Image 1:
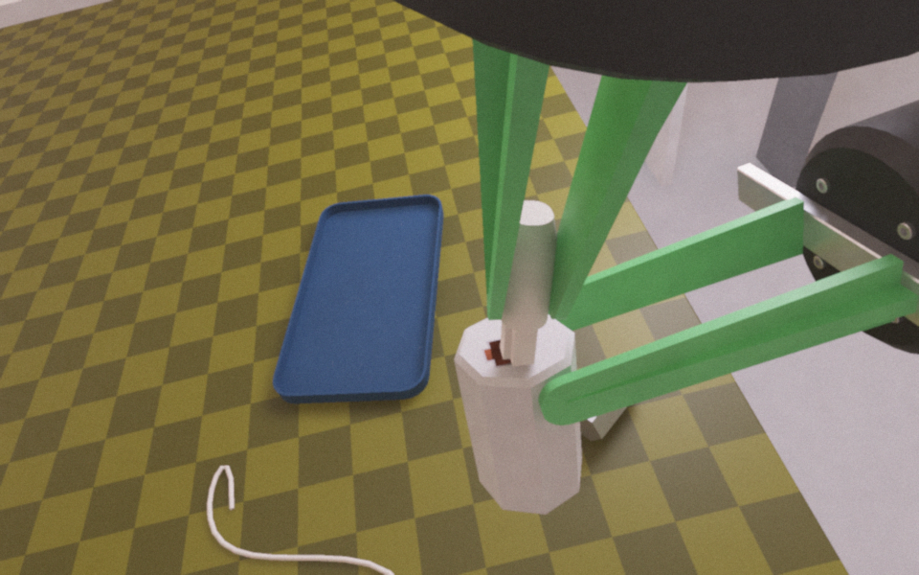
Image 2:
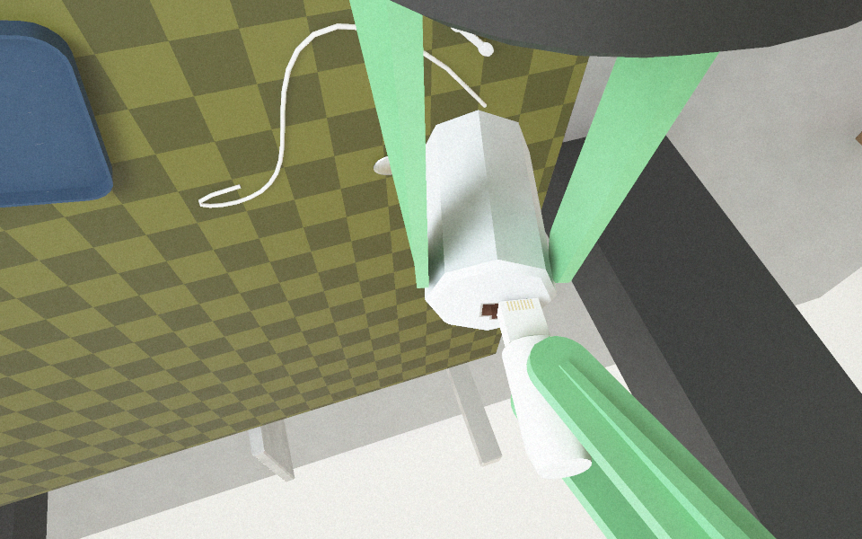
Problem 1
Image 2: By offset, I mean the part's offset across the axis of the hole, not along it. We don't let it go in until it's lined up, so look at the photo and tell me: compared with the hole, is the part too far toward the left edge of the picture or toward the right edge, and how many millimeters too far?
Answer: Toward the right edge, 4.6 mm
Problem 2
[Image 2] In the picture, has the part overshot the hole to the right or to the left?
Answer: It has overshot to the right.
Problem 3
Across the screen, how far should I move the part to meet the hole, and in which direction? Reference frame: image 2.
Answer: 4.6 mm to the left
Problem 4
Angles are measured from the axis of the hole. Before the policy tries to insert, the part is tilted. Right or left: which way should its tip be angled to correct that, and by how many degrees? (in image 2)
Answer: Right, 6 degrees
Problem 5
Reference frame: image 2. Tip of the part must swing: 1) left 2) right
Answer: 2
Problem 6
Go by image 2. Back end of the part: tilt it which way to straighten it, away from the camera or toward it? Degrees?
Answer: Away from the camera, 7°
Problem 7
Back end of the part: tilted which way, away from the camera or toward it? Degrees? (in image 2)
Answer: Toward the camera, 7°
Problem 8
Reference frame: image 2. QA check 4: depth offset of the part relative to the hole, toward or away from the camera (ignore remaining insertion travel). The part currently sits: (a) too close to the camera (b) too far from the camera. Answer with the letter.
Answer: a
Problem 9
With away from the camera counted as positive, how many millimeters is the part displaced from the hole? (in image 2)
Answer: -3.6 mm
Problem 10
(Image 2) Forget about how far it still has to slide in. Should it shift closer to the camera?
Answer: No
